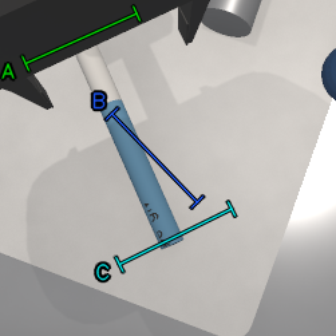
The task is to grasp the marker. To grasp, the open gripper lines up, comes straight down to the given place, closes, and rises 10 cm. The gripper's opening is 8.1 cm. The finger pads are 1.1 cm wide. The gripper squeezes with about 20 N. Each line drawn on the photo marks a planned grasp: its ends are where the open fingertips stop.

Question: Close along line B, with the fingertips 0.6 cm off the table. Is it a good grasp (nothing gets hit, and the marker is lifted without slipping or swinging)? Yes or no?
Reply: No
